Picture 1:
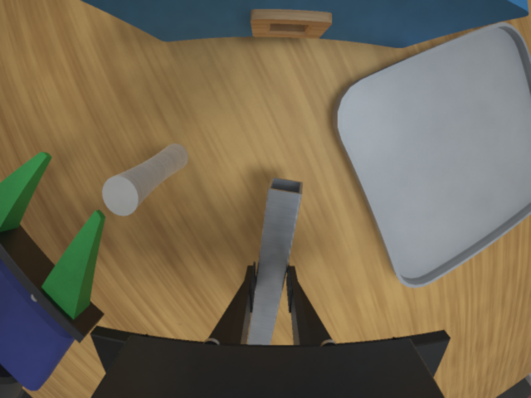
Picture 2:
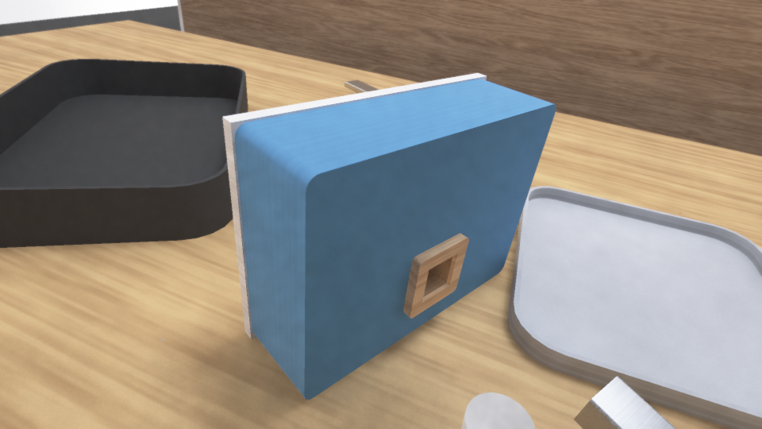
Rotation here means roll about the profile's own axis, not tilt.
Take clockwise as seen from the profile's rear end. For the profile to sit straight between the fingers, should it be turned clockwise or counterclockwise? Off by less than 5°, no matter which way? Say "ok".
Clockwise

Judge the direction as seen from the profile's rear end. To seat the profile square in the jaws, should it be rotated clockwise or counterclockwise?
Clockwise

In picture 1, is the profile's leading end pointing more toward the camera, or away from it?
Toward

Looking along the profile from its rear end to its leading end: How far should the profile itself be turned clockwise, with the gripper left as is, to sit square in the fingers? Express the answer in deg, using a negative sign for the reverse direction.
7
